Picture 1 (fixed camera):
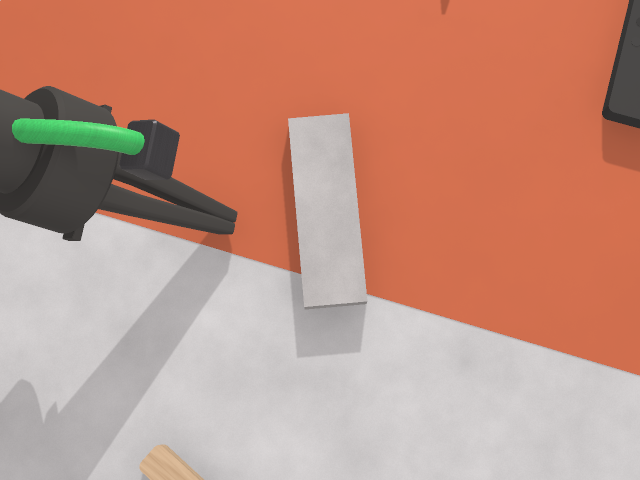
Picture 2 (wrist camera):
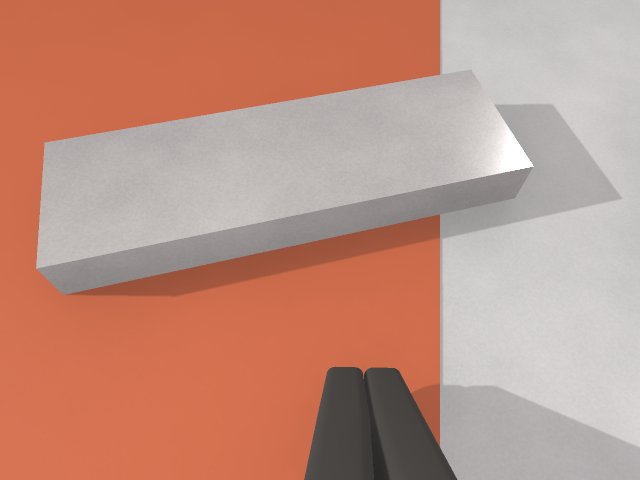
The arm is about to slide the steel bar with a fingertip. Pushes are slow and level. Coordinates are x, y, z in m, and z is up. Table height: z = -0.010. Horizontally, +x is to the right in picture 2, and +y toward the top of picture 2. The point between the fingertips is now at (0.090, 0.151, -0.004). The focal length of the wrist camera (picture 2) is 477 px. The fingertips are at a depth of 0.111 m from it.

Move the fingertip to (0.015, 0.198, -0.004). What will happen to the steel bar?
It slides, and turns clockwise by about 15° (seen from above).
